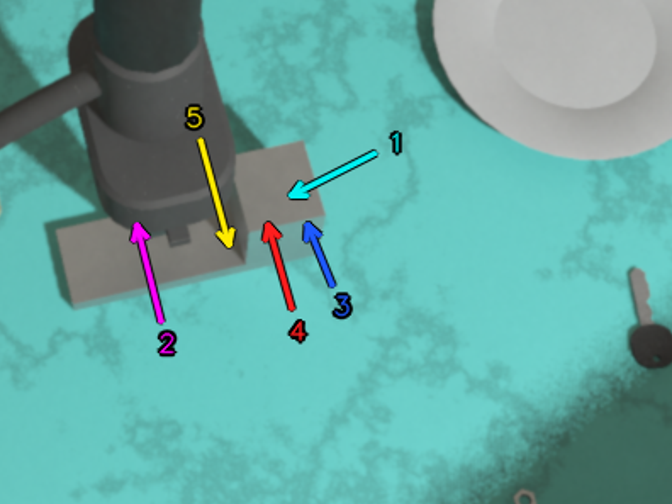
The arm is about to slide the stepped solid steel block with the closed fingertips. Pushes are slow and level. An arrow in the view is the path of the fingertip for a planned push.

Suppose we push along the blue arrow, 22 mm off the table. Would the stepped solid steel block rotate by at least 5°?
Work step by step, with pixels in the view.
The push goes from (332, 285) to (307, 224).
In the view, it goes mostly up.
The center of mass is at (235, 220).
The push's line passes right of the center of mass.
Pushing up, right of the center of mass, turns it counterclockwise.
Answer: Yes
